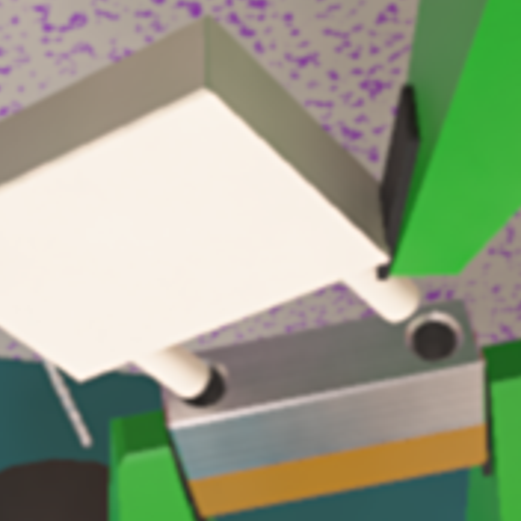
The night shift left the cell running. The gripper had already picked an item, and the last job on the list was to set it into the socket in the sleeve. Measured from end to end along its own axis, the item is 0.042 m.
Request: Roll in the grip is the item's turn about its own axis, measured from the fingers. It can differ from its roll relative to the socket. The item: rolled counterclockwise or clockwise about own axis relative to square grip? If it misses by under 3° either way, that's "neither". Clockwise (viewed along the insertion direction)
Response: neither

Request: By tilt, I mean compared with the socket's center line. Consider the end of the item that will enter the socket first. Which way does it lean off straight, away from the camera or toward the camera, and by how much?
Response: Toward the camera, 6°

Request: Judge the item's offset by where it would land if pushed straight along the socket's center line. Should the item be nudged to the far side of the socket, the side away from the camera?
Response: Yes

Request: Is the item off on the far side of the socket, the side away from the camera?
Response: No

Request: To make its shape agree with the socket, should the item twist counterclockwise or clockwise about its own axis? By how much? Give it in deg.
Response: Counterclockwise, 7°

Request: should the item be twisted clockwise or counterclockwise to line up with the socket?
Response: counterclockwise

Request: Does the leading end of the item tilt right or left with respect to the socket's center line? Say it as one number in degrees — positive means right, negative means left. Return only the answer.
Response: 26

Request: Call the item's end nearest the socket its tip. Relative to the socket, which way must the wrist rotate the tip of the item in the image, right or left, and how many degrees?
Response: Left, 26 degrees
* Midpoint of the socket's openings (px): [317, 360]
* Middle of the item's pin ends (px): [295, 344]
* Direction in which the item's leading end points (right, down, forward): [0.61, 0.47, 0.64]
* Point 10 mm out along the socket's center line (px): [308, 313]
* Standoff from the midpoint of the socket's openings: 7.4 mm
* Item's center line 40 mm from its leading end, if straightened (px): [245, 110]
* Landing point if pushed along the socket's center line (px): [302, 377]
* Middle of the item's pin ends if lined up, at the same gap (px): [310, 326]
